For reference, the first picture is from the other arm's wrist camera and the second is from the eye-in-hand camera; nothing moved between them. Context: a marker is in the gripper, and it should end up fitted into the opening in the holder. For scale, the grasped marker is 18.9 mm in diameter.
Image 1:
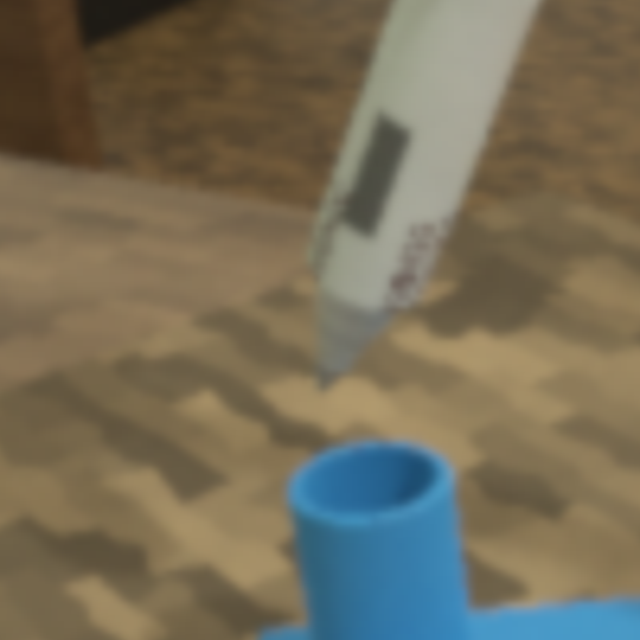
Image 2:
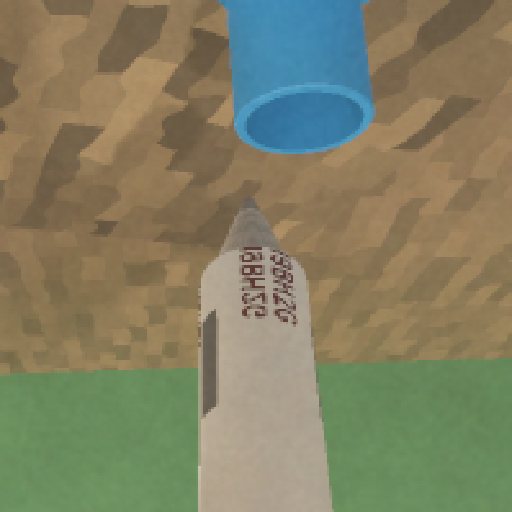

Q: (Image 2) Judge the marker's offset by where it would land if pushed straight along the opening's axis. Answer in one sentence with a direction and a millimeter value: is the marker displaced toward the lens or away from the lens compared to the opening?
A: It is displaced 13 mm away from the lens.
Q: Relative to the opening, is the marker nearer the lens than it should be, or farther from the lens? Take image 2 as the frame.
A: Farther
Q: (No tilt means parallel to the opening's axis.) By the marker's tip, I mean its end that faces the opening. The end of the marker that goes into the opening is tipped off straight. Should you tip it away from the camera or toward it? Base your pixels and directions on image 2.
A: toward
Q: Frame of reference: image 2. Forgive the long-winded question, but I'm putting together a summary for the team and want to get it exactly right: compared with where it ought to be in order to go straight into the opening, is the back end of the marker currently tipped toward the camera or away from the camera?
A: Toward
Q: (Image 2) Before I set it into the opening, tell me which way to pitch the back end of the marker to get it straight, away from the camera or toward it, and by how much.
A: Away from the camera by 27°
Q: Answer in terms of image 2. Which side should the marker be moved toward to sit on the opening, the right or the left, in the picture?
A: right
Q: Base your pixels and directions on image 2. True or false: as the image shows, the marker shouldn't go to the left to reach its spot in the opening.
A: True
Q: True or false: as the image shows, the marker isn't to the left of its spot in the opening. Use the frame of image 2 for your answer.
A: False
